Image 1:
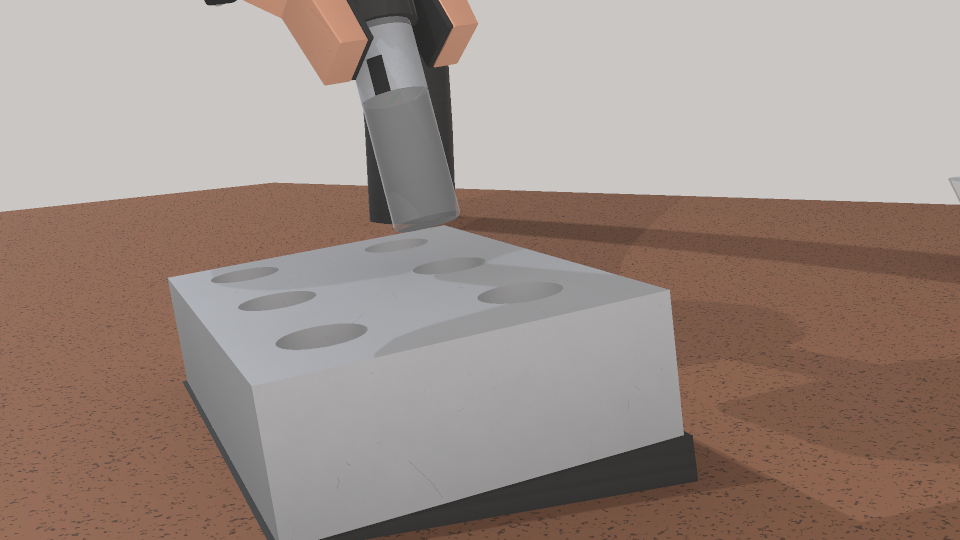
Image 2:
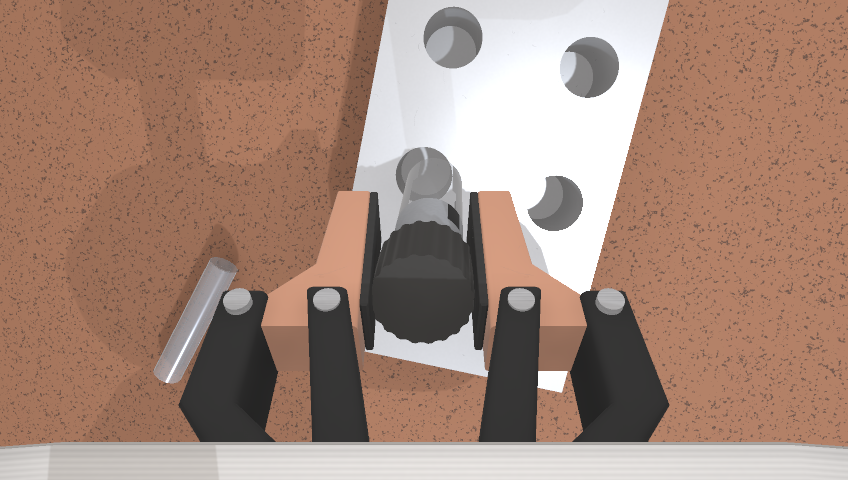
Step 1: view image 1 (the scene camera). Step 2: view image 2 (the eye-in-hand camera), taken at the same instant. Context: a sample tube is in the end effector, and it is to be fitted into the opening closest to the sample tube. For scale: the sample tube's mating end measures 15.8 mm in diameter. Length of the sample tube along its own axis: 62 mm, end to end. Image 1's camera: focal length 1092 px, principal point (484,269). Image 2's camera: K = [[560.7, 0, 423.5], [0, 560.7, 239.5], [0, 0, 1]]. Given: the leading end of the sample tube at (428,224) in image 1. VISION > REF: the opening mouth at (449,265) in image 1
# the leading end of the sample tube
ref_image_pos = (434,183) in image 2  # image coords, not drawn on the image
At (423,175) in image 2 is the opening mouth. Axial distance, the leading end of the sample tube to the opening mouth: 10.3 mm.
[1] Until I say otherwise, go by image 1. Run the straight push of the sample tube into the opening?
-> No. Tilt the sample tube's tail end 7 degrees to the right and 15 degrees toward the viewer, pivoting on its tip. Shift the sample tube 3.6 mm to the right. Then slide it straight in.
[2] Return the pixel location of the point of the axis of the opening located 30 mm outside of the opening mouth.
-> (431,137)
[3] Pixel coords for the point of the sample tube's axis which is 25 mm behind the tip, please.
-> (401,121)
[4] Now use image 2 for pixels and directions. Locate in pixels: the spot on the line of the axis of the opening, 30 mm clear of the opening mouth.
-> (421,182)
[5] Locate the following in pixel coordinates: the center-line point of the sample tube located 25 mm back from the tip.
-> (430,219)
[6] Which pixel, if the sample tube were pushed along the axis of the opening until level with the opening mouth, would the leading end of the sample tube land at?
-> (434,180)
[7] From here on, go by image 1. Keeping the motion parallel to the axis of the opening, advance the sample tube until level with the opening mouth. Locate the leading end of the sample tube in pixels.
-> (434,267)
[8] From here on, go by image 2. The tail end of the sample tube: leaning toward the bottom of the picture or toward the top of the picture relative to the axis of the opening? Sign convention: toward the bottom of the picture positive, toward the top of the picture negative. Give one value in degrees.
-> +16
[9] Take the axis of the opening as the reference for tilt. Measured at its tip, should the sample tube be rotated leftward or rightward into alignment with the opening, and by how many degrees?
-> Leftward, 2°
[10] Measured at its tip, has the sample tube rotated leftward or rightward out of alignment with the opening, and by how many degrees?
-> Rightward, 2°
